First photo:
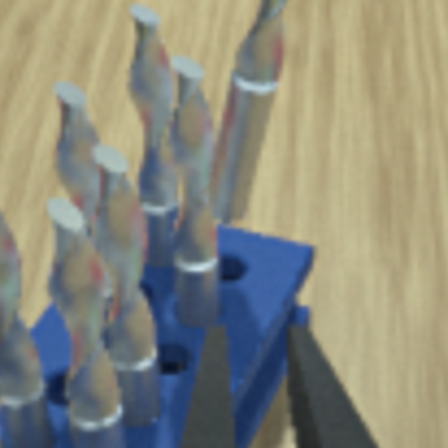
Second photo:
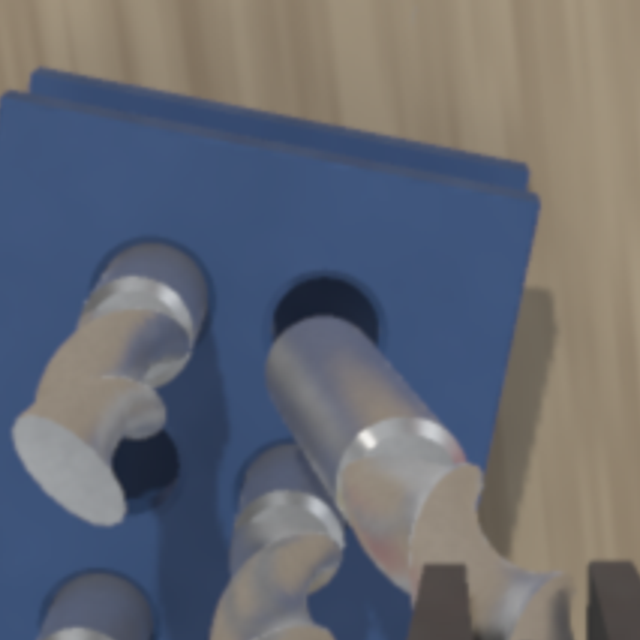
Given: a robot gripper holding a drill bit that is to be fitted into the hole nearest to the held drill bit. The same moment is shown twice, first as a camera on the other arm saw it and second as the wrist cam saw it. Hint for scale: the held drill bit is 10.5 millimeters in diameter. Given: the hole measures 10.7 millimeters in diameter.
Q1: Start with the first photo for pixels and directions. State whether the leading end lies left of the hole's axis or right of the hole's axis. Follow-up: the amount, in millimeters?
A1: 0.0 mm
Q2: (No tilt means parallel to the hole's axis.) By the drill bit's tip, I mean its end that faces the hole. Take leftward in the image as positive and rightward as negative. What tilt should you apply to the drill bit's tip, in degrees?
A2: -11°
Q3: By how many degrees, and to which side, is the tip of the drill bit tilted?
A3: 11° to the left
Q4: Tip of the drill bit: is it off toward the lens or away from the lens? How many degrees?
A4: Away from the lens, 3°
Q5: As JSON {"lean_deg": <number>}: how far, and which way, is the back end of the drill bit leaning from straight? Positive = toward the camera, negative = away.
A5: {"lean_deg": 3}
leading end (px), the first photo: (223, 212)
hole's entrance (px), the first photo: (224, 267)
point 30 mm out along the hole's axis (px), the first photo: (222, 167)
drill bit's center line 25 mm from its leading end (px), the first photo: (243, 127)
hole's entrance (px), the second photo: (325, 332)
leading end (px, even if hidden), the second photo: (320, 370)
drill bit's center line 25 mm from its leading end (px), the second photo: (371, 440)
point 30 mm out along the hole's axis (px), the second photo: (315, 403)
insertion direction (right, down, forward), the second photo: [-0.02, -0.32, 0.95]
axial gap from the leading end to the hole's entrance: 17.2 mm
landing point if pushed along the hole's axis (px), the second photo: (325, 332)
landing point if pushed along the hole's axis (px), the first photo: (224, 267)
